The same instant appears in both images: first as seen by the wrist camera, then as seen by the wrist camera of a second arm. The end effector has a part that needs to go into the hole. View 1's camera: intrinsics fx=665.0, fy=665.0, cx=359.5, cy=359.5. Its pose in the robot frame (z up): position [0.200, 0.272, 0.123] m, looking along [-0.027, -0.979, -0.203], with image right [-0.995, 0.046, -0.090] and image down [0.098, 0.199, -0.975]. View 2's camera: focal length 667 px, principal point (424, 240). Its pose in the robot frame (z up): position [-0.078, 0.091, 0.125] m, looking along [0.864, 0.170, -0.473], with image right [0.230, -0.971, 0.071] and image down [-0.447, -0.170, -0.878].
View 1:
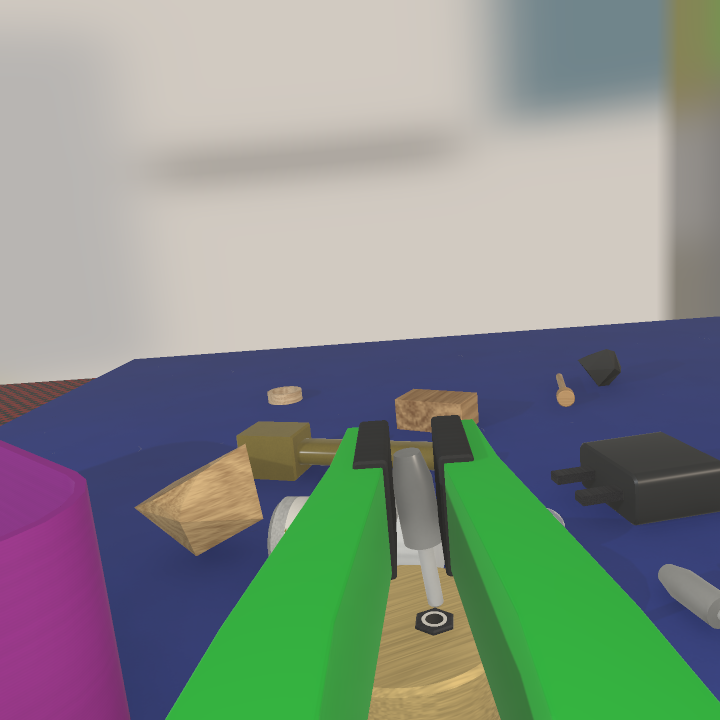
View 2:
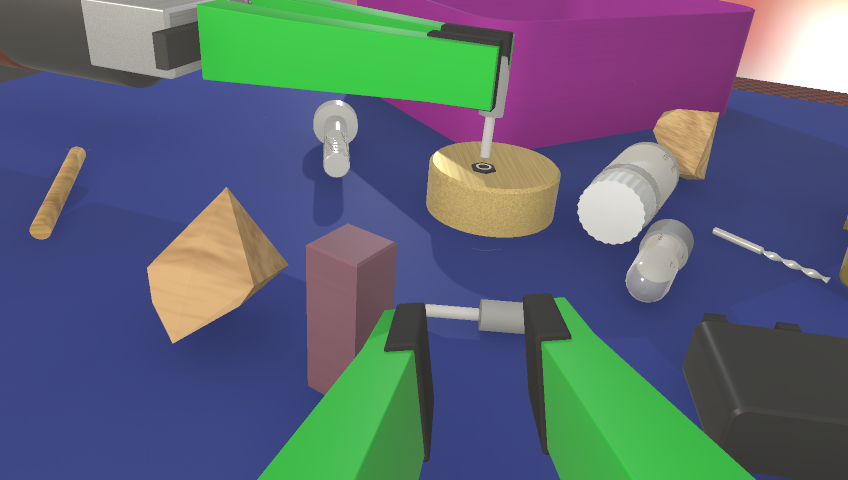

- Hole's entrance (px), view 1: (434, 618)
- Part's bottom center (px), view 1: (436, 604)
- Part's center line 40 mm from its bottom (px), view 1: (407, 457)
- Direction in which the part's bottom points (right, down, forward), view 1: [0.20, 0.96, 0.19]
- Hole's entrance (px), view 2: (483, 166)
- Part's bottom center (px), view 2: (484, 158)
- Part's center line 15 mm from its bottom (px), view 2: (489, 122)
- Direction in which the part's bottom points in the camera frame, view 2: [-0.11, 0.92, 0.38]
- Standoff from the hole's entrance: 4 mm
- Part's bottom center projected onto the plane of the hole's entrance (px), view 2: (483, 167)
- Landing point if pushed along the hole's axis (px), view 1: (437, 618)

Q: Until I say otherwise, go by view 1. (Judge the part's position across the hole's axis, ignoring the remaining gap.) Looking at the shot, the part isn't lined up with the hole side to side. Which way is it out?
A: Right

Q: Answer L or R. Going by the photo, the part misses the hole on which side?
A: R

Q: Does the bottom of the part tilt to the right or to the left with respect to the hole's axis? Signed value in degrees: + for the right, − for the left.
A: +6

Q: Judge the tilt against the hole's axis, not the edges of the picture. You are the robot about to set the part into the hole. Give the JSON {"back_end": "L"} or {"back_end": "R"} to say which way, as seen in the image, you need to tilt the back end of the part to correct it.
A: {"back_end": "R"}

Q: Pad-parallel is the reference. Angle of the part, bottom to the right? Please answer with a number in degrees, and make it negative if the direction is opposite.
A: +6

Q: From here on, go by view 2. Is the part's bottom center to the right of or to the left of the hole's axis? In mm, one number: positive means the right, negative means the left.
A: 0
